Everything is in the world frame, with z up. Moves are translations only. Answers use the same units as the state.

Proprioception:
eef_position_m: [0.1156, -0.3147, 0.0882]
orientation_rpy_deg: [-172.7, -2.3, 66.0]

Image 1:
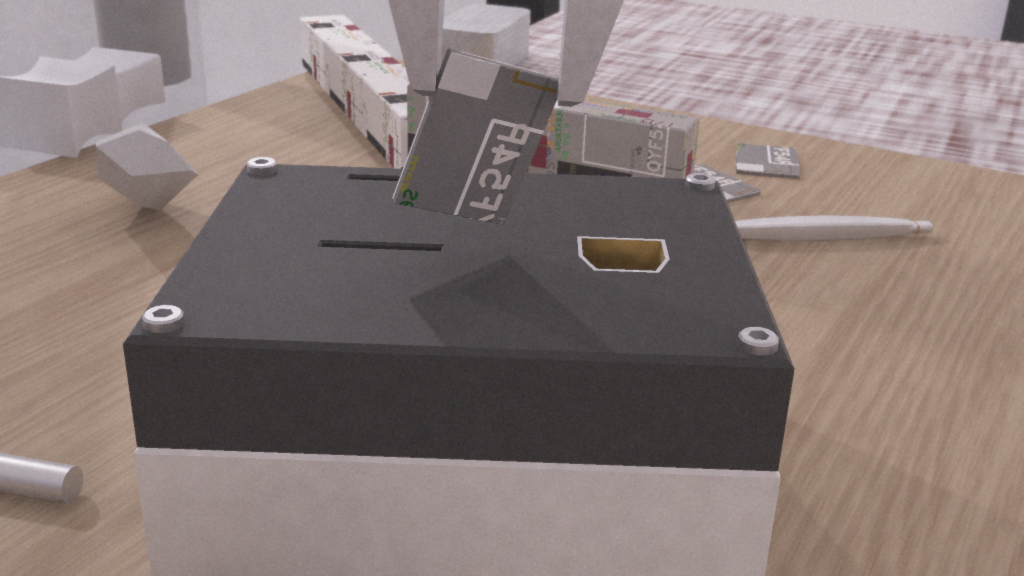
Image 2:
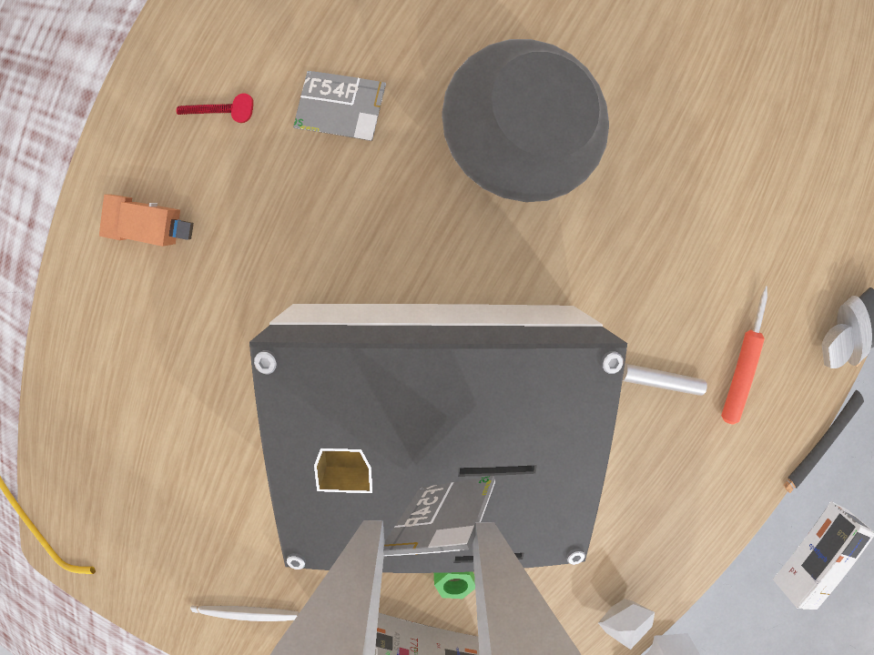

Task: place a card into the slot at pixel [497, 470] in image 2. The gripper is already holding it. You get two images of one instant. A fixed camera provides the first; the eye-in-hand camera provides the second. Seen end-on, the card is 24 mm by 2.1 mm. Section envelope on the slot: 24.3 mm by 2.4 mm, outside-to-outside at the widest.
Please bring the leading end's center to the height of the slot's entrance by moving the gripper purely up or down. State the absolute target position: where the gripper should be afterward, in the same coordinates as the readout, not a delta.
[0.1156, -0.3147, 0.0802]
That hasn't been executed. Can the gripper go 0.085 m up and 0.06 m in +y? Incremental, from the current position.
[0.0000, 0.0600, 0.0850]
